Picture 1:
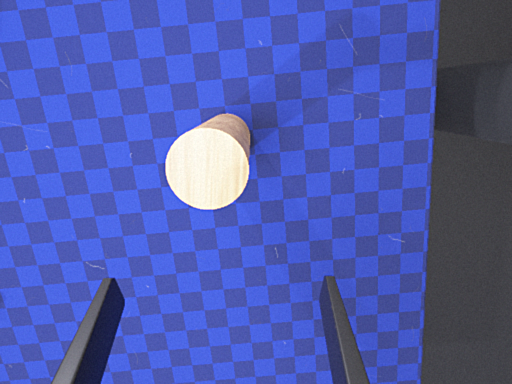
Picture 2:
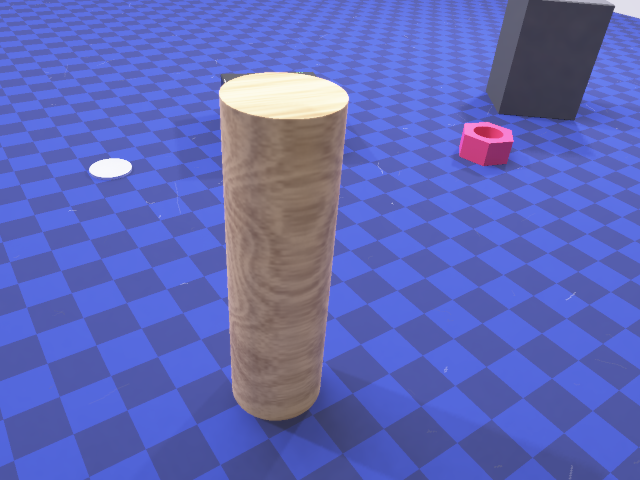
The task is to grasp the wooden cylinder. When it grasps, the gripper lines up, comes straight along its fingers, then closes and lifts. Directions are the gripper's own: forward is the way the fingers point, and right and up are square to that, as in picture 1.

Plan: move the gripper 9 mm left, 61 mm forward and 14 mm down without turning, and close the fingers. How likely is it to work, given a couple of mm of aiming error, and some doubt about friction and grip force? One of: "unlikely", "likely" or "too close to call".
too close to call

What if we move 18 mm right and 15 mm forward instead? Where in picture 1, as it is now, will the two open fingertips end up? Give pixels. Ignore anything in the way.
(184, 250) and (365, 249)

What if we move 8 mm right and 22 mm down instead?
(157, 323) and (335, 321)
